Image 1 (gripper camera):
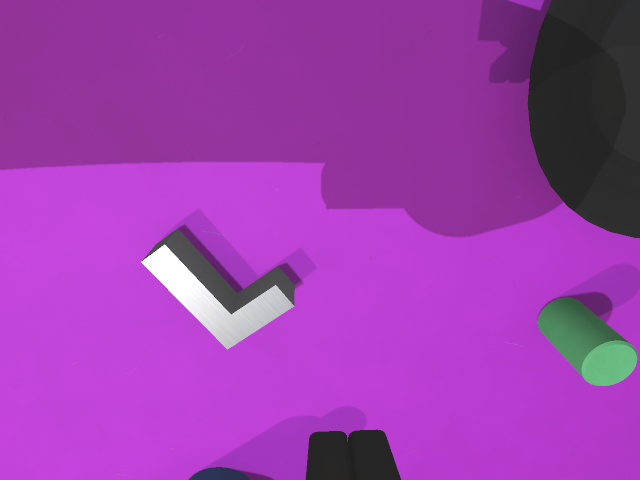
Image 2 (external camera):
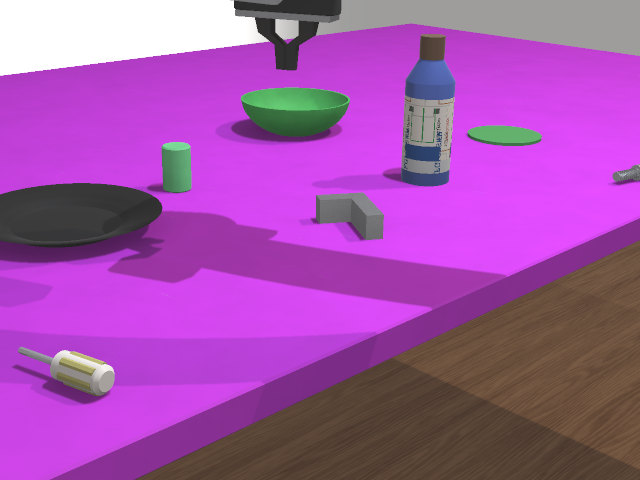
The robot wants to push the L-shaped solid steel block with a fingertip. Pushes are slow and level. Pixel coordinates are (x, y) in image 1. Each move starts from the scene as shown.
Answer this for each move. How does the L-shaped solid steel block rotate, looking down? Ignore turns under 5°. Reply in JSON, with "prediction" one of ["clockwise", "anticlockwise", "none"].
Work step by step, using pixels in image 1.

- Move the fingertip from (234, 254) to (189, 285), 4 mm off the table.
Center of mass: (222, 292)
Looking along the push, its line passes 13 mm right of the center of mass.
Pushing on the right turns it counterclockwise.
Answer: {"prediction": "anticlockwise"}

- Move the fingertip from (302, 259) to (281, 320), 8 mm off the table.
Center of mass: (222, 292)
Looking along the push, its line passes 40 mm left of the center of mass.
Pushing on the left turns it clockwise.
Answer: {"prediction": "clockwise"}

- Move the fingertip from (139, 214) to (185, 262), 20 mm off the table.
Center of mass: (222, 292)
The line of the push goes through the center of mass.
That leaves almost no lever to turn it.
Answer: {"prediction": "none"}

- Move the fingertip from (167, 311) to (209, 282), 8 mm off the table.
Center of mass: (222, 292)
Looking along the push, its line passes 8 mm left of the center of mass.
Pushing on the left turns it clockwise.
Answer: {"prediction": "clockwise"}

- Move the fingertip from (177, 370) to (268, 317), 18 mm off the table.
Center of mass: (222, 292)
Looking along the push, its line passes 26 mm right of the center of mass.
Pushing on the right turns it counterclockwise.
Answer: {"prediction": "anticlockwise"}
